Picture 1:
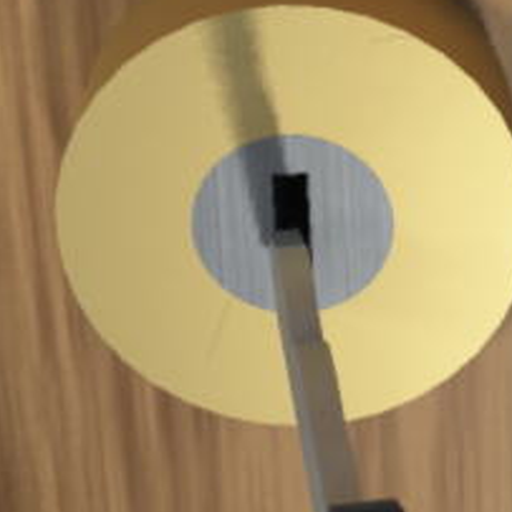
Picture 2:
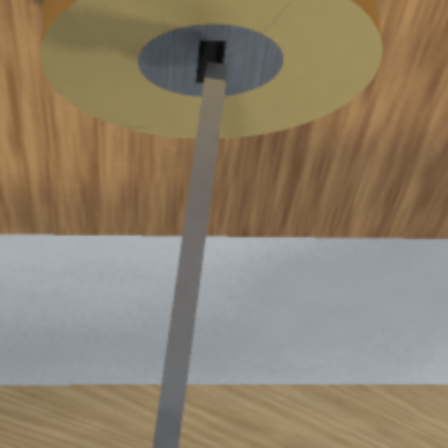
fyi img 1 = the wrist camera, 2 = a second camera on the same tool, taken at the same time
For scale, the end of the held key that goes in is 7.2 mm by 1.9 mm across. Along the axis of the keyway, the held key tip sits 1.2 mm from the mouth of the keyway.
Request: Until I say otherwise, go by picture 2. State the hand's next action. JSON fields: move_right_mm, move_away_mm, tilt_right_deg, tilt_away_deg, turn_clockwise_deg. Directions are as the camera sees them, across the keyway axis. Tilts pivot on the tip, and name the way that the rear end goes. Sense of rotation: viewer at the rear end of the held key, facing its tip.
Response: {"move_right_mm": -0.6, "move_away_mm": 0.7, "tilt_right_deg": 8, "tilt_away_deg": 0, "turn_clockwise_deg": 0}
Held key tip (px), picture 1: (284, 245)
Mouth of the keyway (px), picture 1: (292, 225)
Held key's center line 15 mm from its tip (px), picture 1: (311, 373)
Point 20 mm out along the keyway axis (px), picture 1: (280, 406)
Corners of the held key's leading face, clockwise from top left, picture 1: (268, 232), (298, 229), (299, 258), (270, 261)
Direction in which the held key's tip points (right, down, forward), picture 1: [-0.11, -0.36, 0.92]
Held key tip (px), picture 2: (217, 69)
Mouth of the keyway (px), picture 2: (210, 61)
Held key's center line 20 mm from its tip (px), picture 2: (188, 282)
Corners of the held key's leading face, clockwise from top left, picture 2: (207, 62), (228, 64), (226, 76), (206, 73)
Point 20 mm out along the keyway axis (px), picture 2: (215, 272)
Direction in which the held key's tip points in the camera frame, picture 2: [0.15, -0.83, 0.54]
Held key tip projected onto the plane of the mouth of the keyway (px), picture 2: (216, 57)
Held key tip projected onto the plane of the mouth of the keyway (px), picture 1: (285, 236)
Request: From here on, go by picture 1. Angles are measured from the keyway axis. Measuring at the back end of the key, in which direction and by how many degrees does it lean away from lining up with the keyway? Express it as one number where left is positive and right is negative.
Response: -8°
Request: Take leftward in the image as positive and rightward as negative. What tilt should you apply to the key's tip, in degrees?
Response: -8°
